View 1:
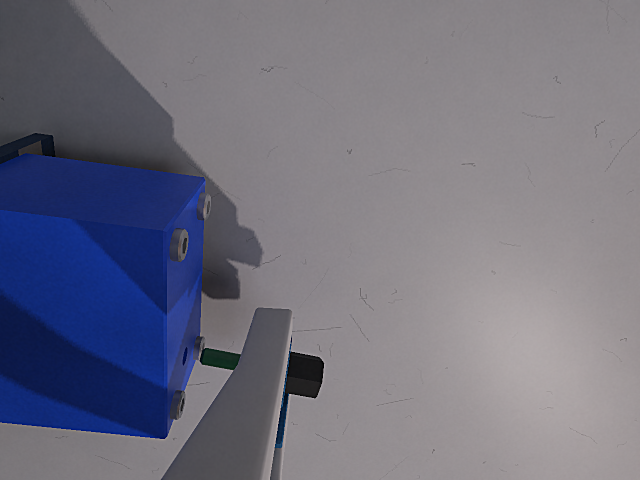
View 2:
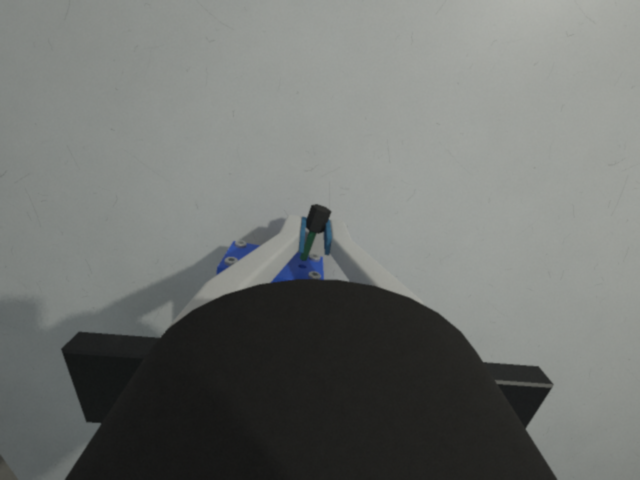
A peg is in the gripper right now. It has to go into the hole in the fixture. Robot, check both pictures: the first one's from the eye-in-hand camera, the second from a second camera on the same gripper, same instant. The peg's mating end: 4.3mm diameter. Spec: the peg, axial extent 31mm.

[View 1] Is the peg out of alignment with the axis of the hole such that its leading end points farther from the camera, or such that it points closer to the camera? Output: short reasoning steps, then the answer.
If it were straight, the peg would be seen about 81° from end-on
It's seen about 87° from end-on
Its back end leans 87 - 81 = 6° farther from the camera, so its leading end points closer to the camera
So: Closer
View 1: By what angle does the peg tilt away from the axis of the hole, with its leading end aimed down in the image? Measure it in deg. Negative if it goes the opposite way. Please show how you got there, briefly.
Leading end at (201,355)
30 mm back along its center line: (314,376)
If it were straight, that would be at (317,368)
The difference has a component of 8.3 px down in the image
At about 3.99 px/mm, that's 8.3 / 3.99 = 2.1 mm
Its back end leans asin(2.1 / 30) = 4° that way, so its leading end points up in the image
So: -4
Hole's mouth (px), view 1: (185,356)
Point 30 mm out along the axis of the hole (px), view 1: (302,369)
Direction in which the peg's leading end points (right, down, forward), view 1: [-0.96, -0.22, -0.15]
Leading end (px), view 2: (302,259)
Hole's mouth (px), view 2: (302,266)
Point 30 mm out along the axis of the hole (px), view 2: (313,216)
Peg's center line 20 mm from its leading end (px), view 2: (314,227)
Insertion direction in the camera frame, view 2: [-0.21, 0.90, 0.39]
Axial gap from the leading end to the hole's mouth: 3.9 mm
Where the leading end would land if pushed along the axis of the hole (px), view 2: (301,266)
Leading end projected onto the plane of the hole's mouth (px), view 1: (185,353)
